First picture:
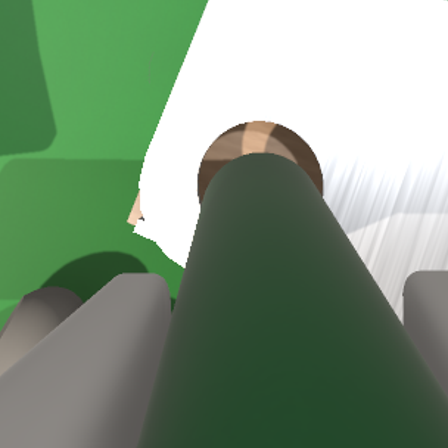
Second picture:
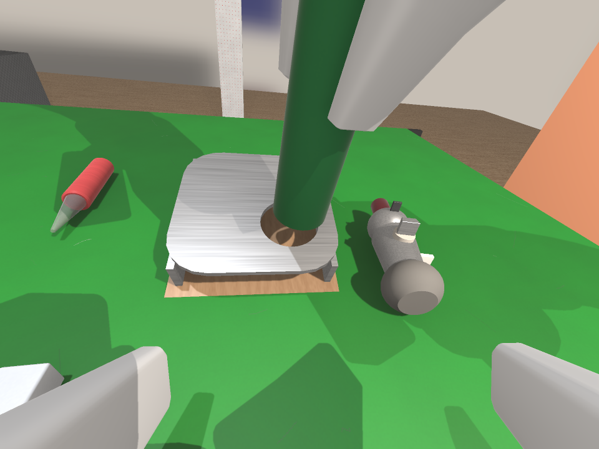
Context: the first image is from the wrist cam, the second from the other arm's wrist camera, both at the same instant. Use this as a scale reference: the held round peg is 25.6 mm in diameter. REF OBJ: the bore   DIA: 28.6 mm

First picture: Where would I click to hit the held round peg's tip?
(261, 213)
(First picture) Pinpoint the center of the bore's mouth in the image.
(259, 185)
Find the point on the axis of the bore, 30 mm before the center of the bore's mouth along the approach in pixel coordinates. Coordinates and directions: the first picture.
(253, 213)
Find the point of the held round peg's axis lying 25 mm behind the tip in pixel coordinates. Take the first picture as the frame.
(268, 257)
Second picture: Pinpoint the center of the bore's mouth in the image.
(289, 222)
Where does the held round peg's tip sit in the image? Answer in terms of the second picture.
(299, 210)
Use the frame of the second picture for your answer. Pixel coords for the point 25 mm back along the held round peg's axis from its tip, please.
(309, 166)
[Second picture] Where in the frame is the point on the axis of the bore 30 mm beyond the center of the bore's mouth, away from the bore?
(297, 175)
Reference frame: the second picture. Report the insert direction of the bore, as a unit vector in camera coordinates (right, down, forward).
[-0.14, 0.61, 0.78]
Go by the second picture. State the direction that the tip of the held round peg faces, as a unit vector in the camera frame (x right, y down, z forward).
[-0.17, 0.68, 0.72]
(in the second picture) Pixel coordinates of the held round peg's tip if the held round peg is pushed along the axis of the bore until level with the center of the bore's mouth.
(297, 218)
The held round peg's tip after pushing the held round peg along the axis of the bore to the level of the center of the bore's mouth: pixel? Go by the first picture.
(262, 207)
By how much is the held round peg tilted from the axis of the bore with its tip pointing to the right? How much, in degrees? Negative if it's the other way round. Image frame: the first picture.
-4
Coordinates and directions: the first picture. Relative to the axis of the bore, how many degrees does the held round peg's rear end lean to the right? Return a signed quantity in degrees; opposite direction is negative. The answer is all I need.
4
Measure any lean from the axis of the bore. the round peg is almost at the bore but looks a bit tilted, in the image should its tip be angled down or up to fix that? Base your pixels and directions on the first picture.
its tip should be angled down.
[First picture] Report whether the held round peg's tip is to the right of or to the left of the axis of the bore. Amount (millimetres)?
1 mm right
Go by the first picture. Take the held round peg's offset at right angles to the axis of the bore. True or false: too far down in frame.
True
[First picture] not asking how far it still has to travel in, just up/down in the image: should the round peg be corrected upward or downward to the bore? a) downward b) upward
b
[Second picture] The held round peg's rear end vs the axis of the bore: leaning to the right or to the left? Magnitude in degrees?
1 degree right
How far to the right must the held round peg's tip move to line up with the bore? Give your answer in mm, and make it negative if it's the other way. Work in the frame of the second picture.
-4
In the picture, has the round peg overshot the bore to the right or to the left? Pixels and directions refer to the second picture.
It has overshot to the right.
